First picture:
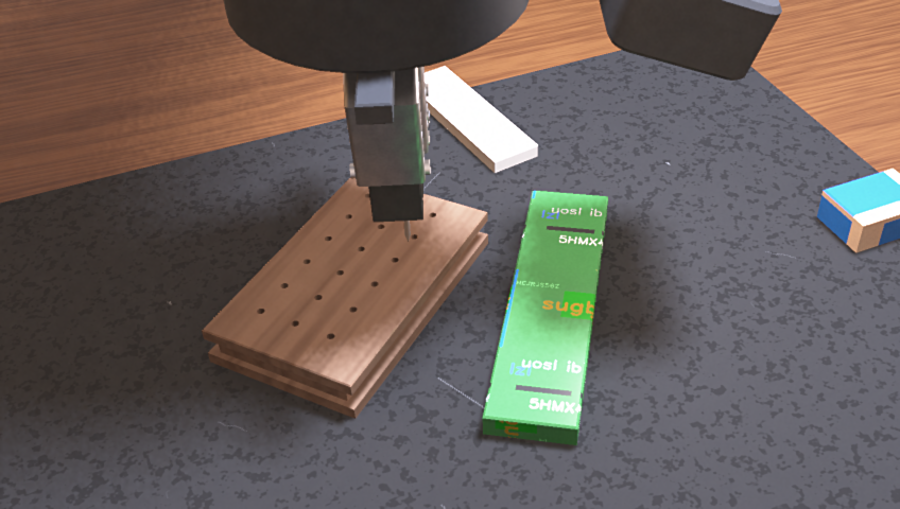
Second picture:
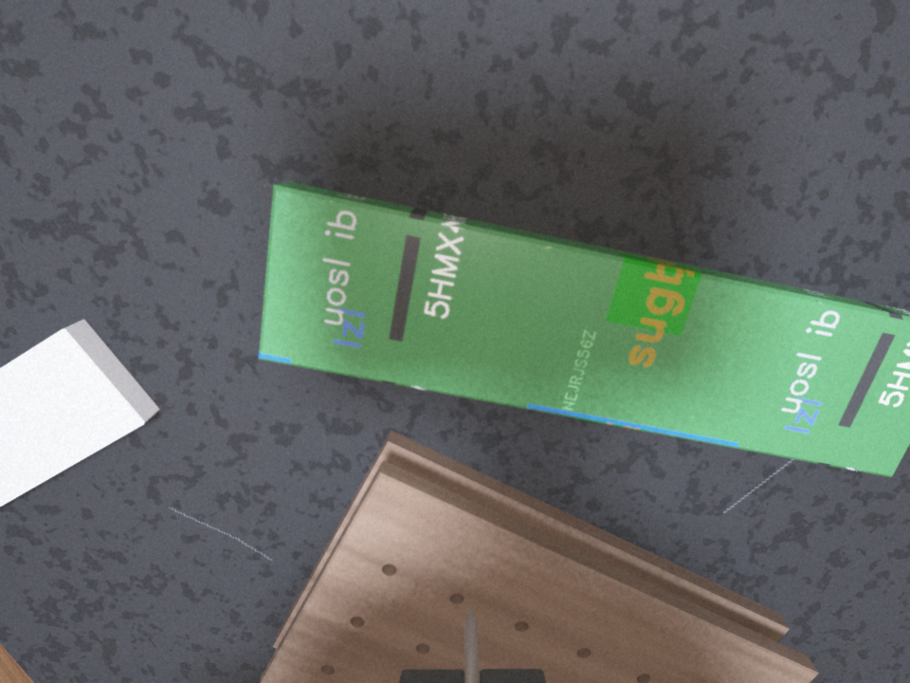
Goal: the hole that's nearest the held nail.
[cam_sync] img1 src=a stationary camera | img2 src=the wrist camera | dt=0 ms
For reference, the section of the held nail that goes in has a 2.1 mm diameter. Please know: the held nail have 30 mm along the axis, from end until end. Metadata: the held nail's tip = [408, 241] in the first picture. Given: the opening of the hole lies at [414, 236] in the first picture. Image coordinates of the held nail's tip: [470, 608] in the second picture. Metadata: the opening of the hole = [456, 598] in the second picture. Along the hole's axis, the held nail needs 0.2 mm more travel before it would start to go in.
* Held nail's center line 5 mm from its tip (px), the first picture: [407, 229]
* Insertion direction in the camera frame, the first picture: [0.04, 0.76, 0.65]
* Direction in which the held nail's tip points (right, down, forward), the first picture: [0.03, 0.75, 0.66]
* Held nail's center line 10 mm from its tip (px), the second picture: [471, 657]
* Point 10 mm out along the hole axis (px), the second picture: [455, 647]
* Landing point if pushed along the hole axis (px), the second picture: [470, 607]
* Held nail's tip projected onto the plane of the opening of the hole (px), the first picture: [408, 241]

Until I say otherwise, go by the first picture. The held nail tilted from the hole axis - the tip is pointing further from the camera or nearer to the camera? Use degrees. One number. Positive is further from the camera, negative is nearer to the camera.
0

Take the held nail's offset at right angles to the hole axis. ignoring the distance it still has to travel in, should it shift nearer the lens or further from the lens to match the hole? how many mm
further from the lens, 2 mm

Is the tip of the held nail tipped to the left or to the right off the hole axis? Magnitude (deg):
Left, 1°

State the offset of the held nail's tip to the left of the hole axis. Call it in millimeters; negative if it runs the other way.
2
